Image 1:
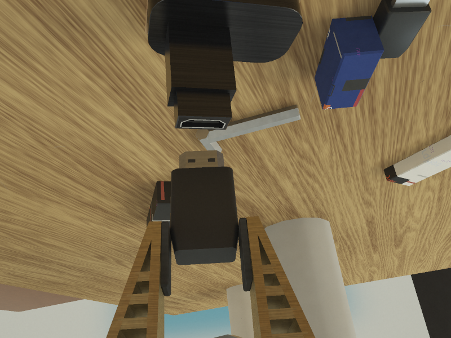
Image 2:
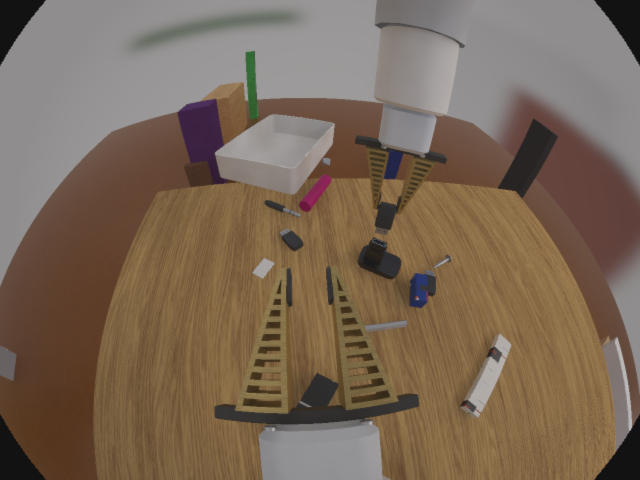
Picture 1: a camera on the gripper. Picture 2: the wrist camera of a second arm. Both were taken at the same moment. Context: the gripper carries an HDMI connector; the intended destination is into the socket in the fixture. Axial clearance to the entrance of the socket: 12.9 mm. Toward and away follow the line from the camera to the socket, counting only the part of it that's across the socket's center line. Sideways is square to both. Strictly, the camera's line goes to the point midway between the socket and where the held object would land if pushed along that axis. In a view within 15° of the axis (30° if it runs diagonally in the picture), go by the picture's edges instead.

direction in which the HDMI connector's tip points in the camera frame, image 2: [-0.07, 0.80, 0.60]
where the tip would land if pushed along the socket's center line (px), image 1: x=198, y=119
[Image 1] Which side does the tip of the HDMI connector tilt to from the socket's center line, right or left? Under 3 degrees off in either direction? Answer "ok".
ok
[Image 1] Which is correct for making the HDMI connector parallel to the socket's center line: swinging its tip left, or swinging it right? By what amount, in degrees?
left, 1 degree
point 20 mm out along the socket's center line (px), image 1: x=207, y=178
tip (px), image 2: x=380, y=233
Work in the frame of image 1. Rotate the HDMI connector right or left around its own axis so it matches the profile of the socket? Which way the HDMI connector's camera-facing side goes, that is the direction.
right
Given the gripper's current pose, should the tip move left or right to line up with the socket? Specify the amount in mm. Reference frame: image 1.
right, 1.4 mm
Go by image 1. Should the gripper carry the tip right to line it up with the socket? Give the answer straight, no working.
yes
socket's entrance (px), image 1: x=203, y=123
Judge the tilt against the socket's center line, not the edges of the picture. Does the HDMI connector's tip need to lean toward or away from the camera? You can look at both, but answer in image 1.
It needs to lean toward the camera.
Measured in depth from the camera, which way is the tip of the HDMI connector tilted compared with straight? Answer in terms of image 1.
Away from the camera
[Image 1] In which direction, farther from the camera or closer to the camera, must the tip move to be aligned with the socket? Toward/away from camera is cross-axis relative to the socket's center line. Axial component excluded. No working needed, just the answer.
farther
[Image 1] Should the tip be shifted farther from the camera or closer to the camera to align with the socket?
farther
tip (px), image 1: x=201, y=154
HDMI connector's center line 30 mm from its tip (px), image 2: x=387, y=209
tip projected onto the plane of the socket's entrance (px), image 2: x=378, y=239
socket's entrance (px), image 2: x=379, y=242
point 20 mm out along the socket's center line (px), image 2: x=383, y=231
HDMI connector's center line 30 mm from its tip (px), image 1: x=204, y=236
